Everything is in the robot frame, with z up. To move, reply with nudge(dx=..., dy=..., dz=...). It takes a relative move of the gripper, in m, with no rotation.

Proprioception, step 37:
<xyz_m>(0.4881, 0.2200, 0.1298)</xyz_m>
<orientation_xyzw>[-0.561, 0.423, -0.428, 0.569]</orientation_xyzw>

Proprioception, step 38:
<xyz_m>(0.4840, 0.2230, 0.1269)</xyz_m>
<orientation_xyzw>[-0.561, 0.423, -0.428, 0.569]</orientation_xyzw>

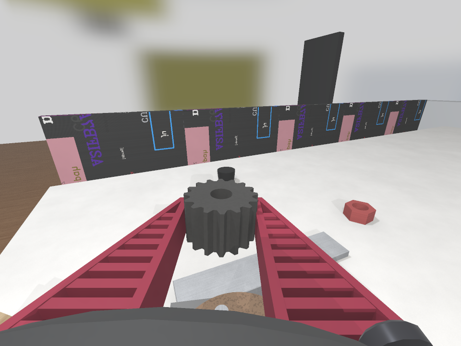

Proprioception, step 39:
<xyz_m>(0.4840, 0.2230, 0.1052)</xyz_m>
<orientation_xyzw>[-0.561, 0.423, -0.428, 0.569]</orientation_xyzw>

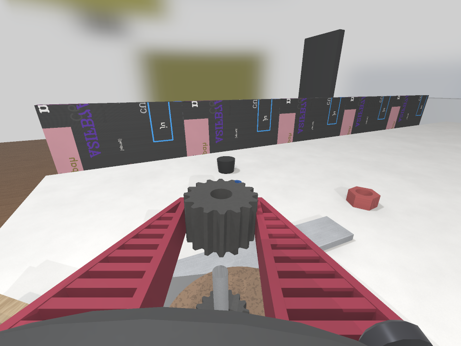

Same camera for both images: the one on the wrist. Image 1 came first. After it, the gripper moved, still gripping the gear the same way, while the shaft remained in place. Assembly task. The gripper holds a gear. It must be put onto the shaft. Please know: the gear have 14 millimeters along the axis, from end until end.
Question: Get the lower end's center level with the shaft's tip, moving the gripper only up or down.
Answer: nudge(dx=0.0000, dy=0.0000, dz=-0.0175)

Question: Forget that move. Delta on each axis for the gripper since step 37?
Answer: (-0.0041, 0.0030, -0.0246)
